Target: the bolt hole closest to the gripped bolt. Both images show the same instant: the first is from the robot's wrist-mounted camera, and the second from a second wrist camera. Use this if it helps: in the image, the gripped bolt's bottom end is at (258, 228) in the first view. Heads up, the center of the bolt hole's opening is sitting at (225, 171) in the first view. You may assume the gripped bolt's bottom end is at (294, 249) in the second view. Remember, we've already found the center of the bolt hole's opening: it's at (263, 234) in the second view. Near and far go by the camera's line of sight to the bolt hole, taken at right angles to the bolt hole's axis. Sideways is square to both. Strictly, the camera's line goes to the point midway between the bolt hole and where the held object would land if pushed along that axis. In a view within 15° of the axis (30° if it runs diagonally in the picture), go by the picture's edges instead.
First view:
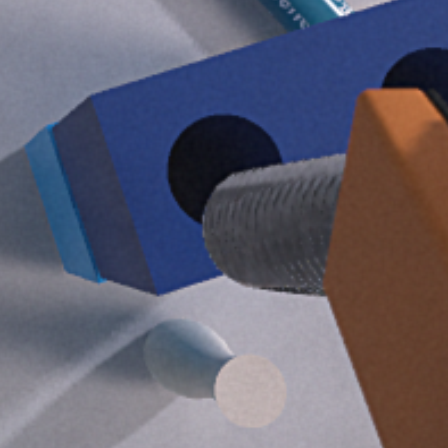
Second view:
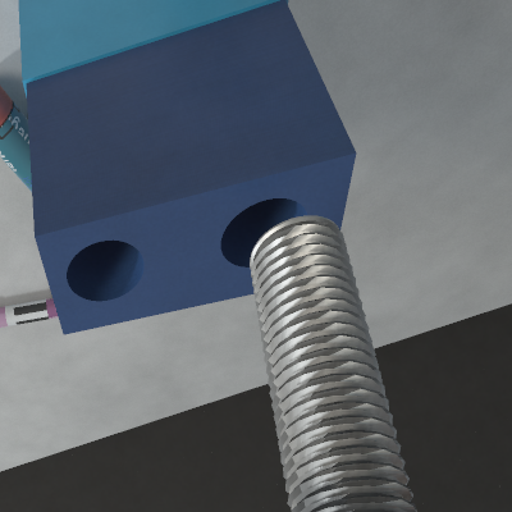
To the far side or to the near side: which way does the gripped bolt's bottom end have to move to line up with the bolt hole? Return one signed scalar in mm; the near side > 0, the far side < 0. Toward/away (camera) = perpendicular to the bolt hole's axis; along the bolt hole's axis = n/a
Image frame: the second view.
-8.7
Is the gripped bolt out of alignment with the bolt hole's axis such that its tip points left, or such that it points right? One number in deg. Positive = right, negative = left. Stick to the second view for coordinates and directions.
4
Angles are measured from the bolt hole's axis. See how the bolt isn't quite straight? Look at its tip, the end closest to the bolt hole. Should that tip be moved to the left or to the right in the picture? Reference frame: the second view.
Left
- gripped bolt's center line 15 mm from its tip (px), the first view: (294, 228)
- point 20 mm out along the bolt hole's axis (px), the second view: (281, 290)
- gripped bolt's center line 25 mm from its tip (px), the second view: (311, 331)
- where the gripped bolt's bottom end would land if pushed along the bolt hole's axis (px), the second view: (277, 199)
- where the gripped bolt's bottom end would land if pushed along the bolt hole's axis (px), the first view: (230, 228)
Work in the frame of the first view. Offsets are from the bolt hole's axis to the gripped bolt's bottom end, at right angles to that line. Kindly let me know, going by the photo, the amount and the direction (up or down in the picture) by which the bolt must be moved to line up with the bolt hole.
Up, 10.1 mm
